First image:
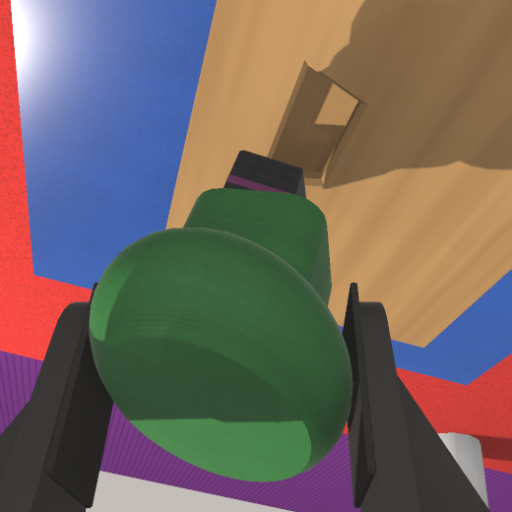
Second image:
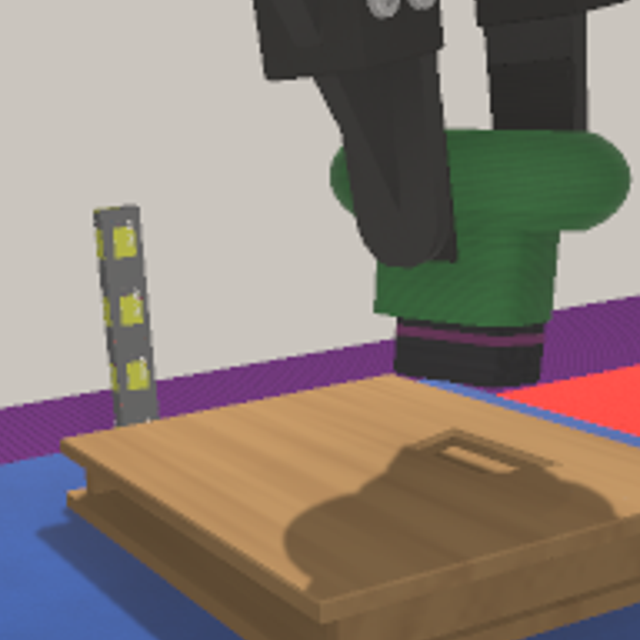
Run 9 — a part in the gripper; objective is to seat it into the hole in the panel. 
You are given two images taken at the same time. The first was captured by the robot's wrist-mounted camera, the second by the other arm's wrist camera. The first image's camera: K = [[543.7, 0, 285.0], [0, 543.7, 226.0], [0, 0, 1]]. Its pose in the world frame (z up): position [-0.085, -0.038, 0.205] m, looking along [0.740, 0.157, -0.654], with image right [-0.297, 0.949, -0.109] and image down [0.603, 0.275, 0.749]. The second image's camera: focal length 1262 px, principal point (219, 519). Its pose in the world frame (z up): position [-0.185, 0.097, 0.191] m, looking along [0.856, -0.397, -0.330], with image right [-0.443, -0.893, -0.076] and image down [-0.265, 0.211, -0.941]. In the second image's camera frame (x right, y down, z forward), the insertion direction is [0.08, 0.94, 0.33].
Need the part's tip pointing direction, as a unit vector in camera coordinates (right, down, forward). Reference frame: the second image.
[-0.03, 0.96, 0.28]

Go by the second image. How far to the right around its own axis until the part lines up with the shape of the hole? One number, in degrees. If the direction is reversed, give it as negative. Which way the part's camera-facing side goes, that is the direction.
-24

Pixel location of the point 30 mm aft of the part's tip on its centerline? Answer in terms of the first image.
(230, 359)

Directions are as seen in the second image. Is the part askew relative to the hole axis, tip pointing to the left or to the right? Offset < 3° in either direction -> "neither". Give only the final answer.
left

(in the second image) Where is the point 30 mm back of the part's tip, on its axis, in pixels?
(471, 190)

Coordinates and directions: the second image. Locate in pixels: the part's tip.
(456, 378)

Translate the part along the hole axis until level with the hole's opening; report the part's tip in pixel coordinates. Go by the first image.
(287, 164)

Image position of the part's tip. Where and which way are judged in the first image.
(280, 206)

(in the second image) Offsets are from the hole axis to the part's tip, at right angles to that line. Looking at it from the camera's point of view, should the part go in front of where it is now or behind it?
front

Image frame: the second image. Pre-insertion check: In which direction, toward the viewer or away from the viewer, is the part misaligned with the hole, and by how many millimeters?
Away from the viewer, 7 mm

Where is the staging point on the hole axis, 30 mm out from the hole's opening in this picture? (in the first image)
(295, 278)

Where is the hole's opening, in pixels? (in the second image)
(475, 452)

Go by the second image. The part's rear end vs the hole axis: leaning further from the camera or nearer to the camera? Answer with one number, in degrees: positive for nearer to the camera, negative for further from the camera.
-4

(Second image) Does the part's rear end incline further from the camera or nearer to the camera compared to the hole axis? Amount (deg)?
further, 4°

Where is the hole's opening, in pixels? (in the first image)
(311, 138)

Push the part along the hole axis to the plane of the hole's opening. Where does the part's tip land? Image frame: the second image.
(457, 439)

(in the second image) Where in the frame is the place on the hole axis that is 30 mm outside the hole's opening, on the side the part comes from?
(473, 265)

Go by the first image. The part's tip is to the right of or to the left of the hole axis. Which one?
left

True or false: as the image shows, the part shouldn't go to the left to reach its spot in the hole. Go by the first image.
True
